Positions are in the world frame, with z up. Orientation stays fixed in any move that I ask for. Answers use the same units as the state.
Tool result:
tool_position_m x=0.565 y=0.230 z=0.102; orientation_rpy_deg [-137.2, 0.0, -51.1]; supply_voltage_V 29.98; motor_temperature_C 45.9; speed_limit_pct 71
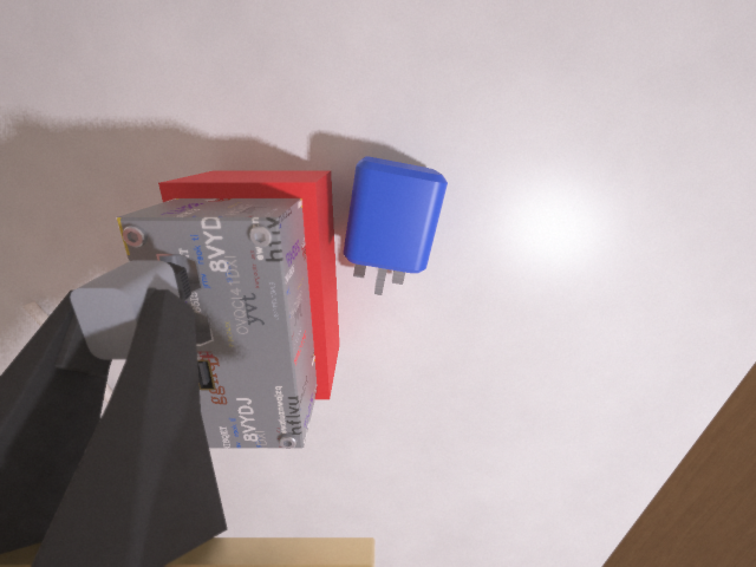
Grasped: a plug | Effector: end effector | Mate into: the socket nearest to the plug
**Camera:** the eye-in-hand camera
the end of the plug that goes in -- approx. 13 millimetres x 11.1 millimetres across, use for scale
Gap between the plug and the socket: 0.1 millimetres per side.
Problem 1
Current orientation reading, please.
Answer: [-137.2, 0.0, -51.1]
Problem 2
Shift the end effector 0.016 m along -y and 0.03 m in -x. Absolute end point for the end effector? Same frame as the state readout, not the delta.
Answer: x=0.535 y=0.214 z=0.102
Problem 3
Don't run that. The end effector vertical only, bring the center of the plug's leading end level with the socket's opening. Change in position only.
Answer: x=0.000 y=0.000 z=-0.006
